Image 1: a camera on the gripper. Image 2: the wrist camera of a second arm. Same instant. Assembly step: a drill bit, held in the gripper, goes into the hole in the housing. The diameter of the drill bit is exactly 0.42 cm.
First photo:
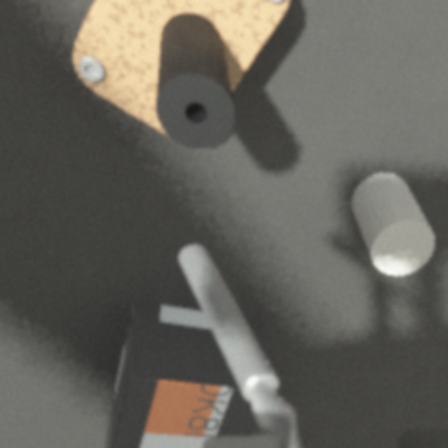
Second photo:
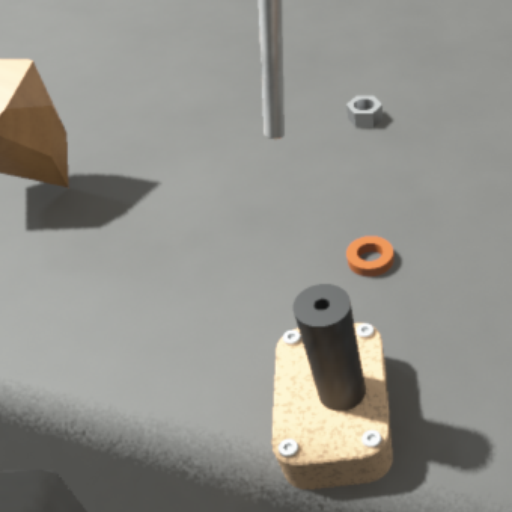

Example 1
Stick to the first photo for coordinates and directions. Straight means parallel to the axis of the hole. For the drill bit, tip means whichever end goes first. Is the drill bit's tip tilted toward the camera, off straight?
No.
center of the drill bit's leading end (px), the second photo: (274, 135)
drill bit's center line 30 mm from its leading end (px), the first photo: (262, 391)
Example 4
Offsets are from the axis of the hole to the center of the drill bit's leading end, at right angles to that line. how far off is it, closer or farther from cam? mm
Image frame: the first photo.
closer, 1 mm
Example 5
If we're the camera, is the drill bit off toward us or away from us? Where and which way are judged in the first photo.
toward us
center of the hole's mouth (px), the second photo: (321, 304)
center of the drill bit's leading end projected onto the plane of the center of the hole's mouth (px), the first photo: (188, 109)
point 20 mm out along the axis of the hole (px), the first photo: (198, 156)
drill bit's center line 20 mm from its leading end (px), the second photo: (271, 33)
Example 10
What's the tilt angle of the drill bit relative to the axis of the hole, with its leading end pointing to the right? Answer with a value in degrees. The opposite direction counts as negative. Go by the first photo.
-13.7
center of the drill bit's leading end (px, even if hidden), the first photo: (193, 255)
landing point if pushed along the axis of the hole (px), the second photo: (316, 305)
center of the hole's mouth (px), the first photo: (196, 113)
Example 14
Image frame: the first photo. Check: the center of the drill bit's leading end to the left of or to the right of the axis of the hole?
left
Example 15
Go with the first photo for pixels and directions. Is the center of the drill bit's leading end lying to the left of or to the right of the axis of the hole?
left
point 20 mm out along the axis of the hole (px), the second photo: (309, 251)
